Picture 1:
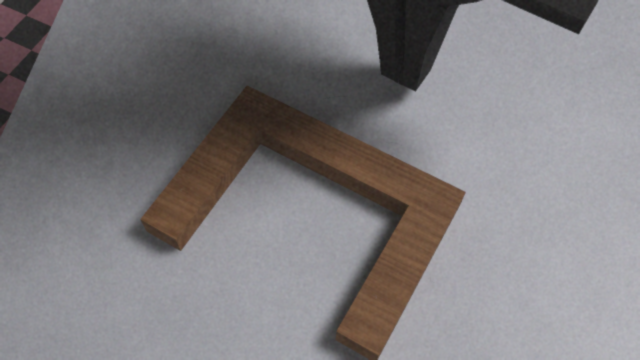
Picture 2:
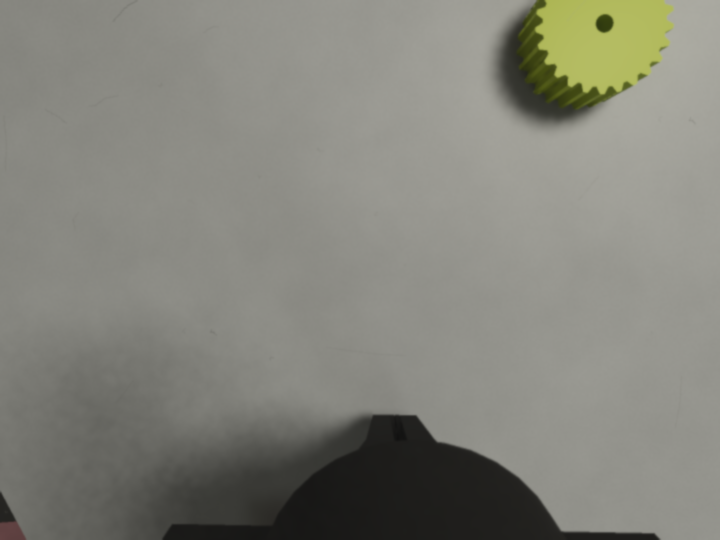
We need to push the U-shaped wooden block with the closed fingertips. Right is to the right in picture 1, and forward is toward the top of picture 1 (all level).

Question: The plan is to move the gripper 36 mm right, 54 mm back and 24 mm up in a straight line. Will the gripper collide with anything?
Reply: No
